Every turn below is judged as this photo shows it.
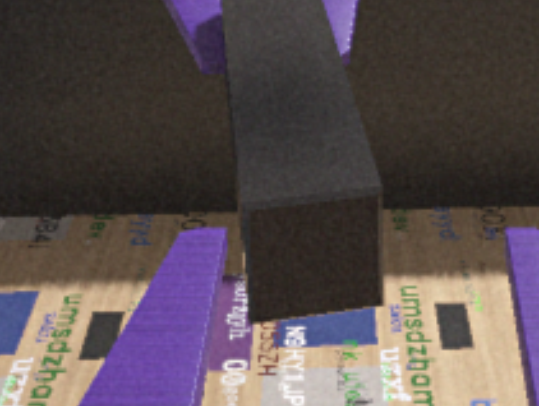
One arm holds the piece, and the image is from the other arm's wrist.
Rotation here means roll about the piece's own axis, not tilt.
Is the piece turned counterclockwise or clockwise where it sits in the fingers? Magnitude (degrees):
counterclockwise, 2°

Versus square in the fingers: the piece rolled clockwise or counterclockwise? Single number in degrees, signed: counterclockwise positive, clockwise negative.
2
